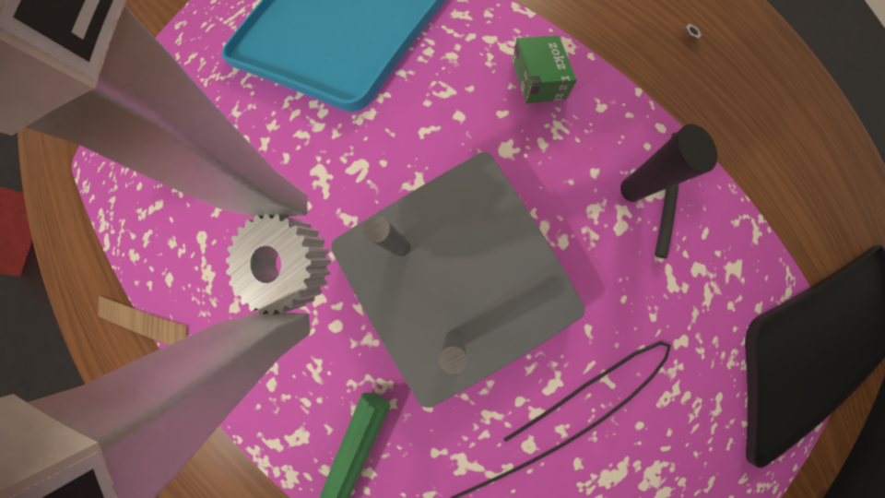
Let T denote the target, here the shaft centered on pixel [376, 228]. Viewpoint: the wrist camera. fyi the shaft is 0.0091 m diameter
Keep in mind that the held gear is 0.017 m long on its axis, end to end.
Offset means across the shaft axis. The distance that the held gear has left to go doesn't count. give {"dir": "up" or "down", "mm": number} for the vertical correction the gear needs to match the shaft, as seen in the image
{"dir": "up", "mm": 21}
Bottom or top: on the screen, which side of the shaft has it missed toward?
bottom
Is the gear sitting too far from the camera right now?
Yes
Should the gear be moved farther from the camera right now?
No
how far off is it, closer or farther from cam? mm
farther, 25 mm
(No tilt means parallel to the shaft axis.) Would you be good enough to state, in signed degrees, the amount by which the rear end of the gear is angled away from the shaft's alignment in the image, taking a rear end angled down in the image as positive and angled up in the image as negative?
+5°
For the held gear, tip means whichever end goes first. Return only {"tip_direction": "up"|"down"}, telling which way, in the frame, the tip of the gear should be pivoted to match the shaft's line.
{"tip_direction": "down"}
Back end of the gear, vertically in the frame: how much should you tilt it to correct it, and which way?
5°, up
